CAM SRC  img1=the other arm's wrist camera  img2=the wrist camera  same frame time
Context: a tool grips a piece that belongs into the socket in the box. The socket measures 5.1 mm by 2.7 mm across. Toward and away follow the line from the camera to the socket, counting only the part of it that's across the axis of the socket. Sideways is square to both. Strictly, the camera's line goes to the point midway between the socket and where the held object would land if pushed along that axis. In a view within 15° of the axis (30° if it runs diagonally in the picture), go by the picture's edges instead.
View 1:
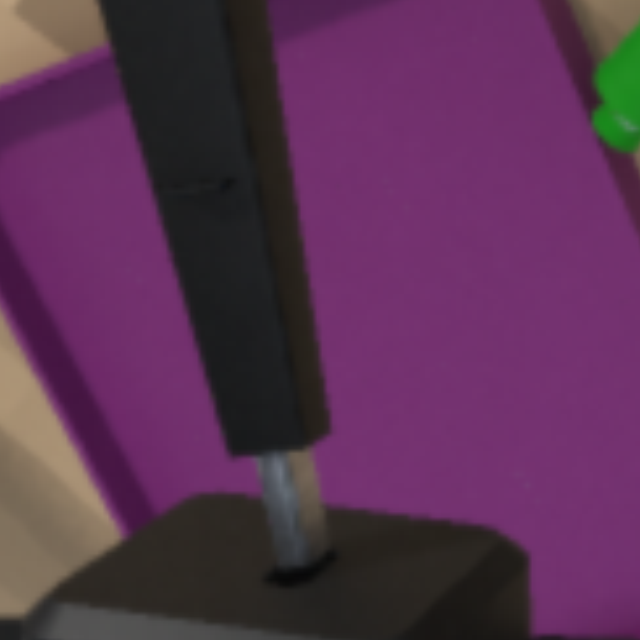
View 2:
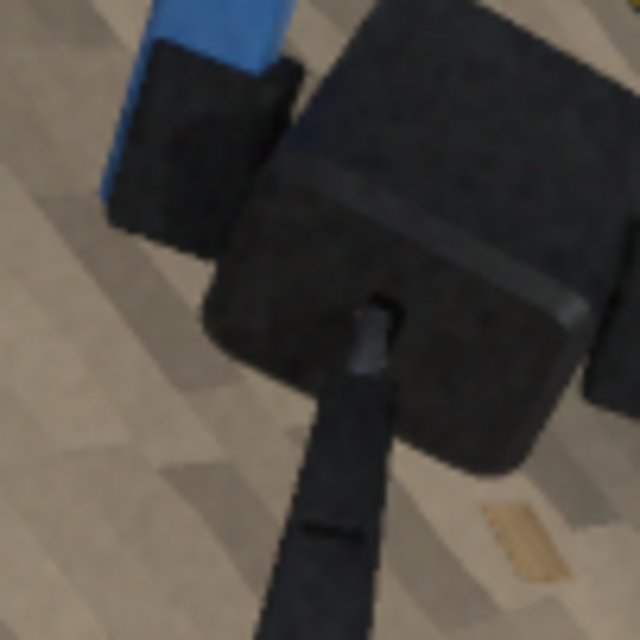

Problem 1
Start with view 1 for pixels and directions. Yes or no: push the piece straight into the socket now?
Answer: No. Tilt the piece's rear end 6° to the right and 12° toward the viewer, pivoting on its tip. Roll it 13° clockwise, as seen from its rear end. Then guide it straight in.
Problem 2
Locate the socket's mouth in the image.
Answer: (301, 566)
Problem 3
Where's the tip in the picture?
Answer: (305, 557)
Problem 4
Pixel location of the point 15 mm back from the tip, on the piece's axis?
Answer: (253, 316)
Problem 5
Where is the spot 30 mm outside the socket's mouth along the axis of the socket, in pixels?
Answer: (250, 77)
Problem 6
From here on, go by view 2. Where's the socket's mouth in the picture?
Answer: (378, 324)
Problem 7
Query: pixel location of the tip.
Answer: (372, 329)
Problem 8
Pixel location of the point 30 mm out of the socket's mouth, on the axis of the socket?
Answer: (246, 572)
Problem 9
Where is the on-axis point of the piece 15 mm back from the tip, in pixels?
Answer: (344, 479)
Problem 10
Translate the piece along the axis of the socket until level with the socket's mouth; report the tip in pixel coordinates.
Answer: (374, 325)
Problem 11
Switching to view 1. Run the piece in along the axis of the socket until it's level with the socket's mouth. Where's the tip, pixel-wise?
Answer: (306, 565)
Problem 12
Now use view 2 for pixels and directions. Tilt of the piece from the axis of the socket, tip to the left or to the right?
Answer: left
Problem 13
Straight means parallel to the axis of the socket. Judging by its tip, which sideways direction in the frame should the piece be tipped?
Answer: Right
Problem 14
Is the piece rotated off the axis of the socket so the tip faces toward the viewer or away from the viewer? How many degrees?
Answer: toward, 7°
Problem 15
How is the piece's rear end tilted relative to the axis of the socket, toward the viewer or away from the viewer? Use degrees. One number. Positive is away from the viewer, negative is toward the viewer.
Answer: 7
